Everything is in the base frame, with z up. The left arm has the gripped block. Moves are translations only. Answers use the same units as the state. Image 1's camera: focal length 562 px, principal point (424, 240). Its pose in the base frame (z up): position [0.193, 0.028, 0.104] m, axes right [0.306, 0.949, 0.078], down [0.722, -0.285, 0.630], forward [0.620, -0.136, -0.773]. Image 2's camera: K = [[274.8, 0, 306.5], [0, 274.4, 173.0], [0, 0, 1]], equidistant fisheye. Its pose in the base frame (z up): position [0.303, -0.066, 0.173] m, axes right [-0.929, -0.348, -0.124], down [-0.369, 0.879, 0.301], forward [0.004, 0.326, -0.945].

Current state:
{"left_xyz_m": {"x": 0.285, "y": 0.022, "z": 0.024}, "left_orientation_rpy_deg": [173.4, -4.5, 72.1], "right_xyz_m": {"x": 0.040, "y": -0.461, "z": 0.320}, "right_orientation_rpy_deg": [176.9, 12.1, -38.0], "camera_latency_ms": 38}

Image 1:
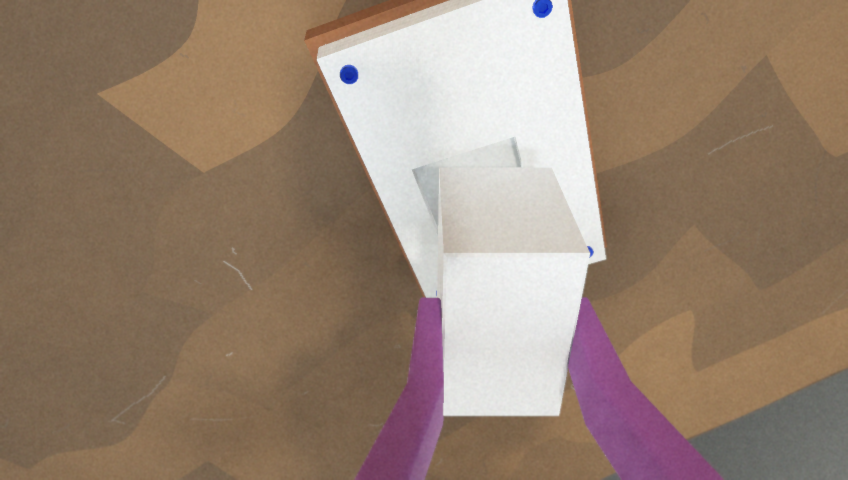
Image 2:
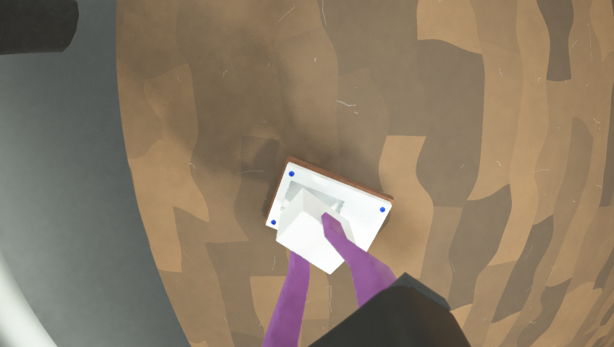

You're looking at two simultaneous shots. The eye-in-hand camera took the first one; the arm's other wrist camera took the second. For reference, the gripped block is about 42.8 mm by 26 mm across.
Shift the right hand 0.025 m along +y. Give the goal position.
{"x": 0.040, "y": -0.436, "z": 0.320}
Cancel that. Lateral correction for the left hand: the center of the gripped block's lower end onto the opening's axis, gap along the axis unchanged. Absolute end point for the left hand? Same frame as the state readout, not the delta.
{"x": 0.289, "y": 0.022, "z": 0.024}
